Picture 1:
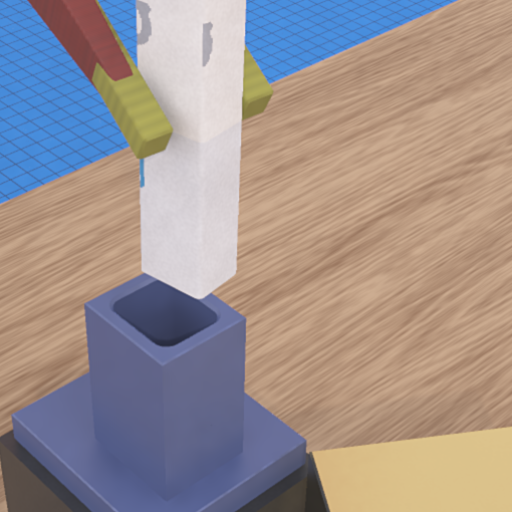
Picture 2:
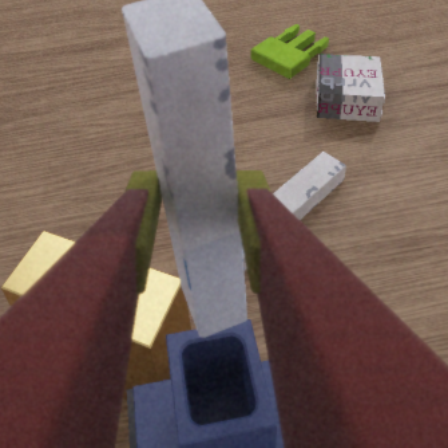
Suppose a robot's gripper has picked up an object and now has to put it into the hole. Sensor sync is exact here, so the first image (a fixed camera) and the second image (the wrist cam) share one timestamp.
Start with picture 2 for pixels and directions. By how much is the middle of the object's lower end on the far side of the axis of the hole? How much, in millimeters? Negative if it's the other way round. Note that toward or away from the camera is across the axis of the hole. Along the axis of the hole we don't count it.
11.2

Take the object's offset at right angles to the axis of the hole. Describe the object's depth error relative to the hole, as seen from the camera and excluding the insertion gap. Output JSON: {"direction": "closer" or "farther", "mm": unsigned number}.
{"direction": "farther", "mm": 11.2}

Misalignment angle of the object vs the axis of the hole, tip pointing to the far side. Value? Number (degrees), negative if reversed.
1

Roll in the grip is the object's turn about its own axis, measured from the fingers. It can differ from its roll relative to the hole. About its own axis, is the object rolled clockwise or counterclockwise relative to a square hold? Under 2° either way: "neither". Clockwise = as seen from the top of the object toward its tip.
Counterclockwise

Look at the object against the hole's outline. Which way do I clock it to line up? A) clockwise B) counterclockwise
A

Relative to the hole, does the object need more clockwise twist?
Yes.

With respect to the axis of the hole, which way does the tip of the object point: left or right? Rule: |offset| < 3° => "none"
none

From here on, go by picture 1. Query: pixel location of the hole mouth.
(164, 309)

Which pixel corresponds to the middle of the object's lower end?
(188, 271)

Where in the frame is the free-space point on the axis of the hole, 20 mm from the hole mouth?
(162, 240)

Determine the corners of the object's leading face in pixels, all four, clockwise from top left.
(139, 270), (178, 243), (238, 272), (200, 300)

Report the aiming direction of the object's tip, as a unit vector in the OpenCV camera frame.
[-0.06, 0.80, 0.60]

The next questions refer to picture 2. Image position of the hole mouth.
(217, 376)

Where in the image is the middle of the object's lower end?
(213, 300)

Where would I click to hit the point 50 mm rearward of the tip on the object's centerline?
(194, 173)

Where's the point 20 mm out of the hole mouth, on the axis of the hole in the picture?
(213, 340)

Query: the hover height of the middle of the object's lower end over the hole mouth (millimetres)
18.8 mm

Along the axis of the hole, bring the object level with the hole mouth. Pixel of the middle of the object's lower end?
(216, 335)

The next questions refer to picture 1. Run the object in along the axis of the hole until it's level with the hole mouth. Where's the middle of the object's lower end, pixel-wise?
(189, 336)
